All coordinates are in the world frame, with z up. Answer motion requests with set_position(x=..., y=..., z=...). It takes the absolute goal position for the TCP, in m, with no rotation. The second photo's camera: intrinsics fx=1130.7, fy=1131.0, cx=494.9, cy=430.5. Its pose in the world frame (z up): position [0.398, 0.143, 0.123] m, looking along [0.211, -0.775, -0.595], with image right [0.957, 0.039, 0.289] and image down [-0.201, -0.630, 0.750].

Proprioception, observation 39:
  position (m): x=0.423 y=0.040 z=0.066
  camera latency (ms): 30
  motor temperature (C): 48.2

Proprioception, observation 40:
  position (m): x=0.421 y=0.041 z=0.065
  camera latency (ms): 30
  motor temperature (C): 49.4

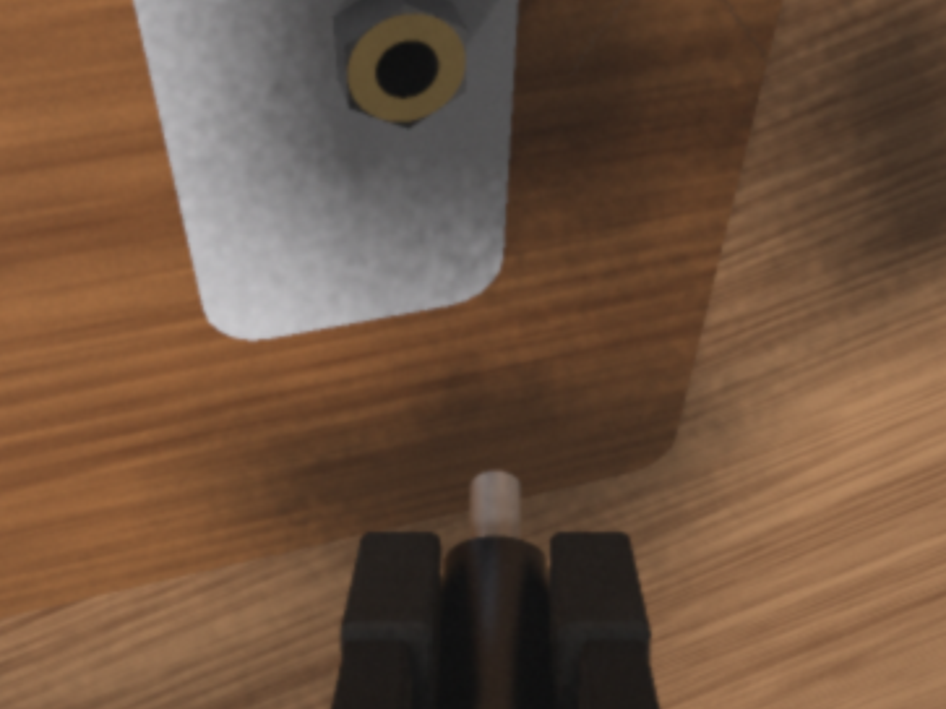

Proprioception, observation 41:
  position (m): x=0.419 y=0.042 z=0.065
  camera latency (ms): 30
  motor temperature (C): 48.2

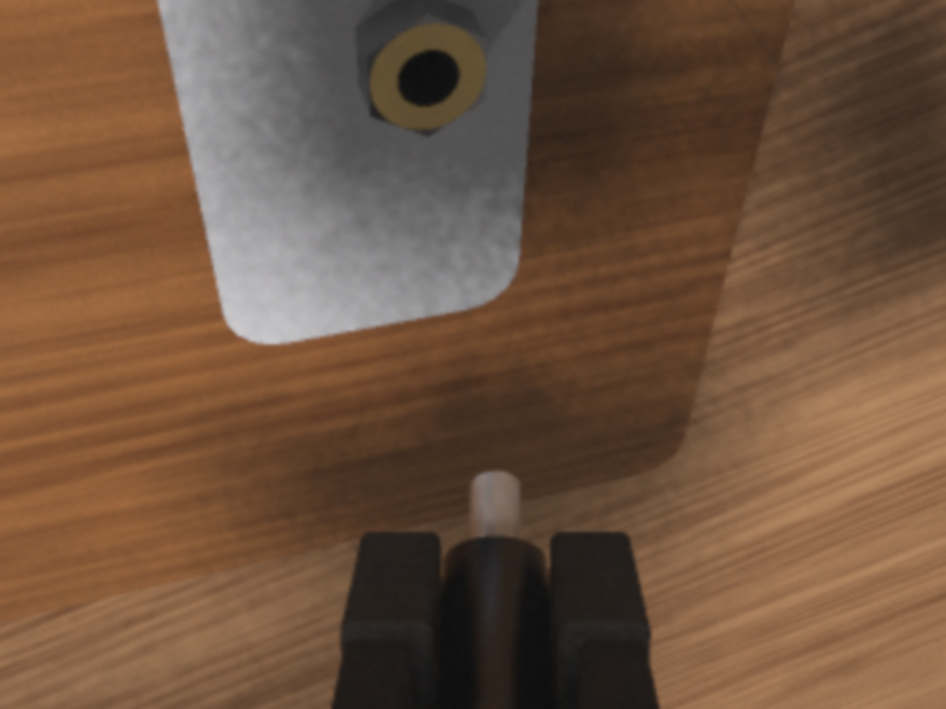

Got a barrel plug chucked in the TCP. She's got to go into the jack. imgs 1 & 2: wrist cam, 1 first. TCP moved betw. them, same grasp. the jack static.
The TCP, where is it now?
x=0.419 y=0.042 z=0.065

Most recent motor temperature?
48.2 C

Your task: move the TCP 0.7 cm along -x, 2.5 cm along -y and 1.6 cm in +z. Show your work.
Now at x=0.419 y=0.042 z=0.065
Move by x=-0.007 y=-0.025 z=0.016
x: 0.419 - 0.007 = 0.412
y: 0.042 - 0.025 = 0.017
z: 0.065 + 0.016 = 0.081
So: set_position(x=0.412, y=0.017, z=0.081)

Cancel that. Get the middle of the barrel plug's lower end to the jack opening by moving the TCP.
set_position(x=0.416, y=0.082, z=0.047)

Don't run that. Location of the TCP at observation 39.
x=0.423 y=0.040 z=0.066
